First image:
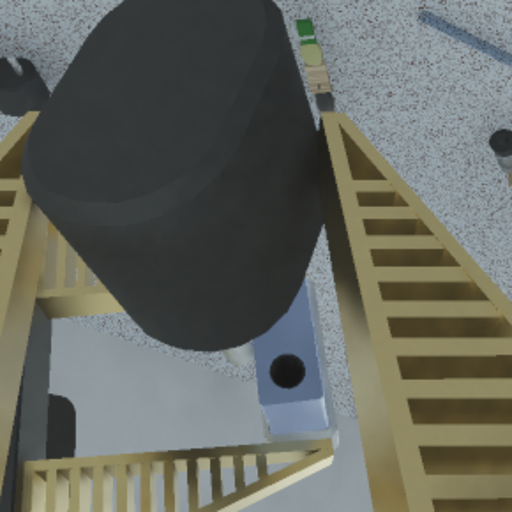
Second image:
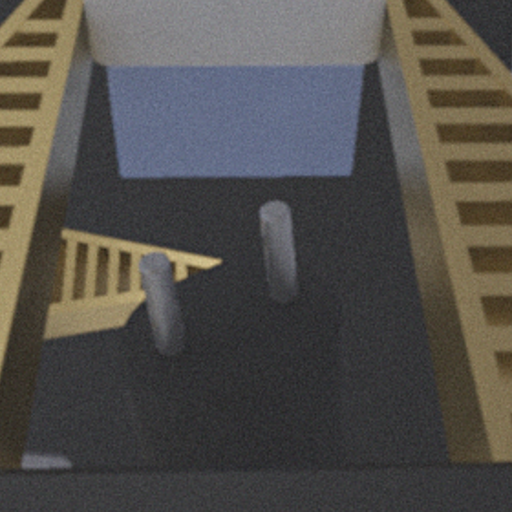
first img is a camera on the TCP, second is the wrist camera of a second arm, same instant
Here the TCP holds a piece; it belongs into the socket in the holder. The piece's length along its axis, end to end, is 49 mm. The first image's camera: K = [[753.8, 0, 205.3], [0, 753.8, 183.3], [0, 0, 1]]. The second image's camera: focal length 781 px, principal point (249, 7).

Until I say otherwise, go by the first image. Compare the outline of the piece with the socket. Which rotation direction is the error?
Clockwise

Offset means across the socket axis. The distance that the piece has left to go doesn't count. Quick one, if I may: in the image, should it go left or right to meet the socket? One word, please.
right

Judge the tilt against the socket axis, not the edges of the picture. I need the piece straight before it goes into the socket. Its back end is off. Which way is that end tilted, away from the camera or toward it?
Away from the camera.

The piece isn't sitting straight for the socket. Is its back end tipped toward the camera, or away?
Away

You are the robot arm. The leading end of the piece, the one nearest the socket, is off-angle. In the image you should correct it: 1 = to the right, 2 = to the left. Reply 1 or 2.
2

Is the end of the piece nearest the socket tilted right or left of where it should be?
right

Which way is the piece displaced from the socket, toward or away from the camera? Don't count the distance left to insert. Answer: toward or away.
toward

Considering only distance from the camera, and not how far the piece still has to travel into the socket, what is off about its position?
It is too close to the camera

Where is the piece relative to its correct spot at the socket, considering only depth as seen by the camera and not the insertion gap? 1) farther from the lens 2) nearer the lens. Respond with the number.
2

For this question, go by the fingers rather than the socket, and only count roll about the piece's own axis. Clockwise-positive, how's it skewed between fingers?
+24°
